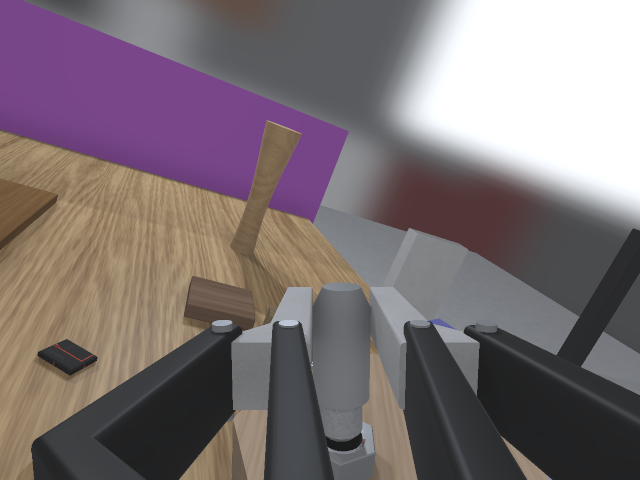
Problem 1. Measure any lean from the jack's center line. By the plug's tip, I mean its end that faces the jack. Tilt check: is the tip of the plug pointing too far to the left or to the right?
right
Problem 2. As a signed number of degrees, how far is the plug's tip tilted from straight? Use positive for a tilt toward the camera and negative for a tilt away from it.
+7°
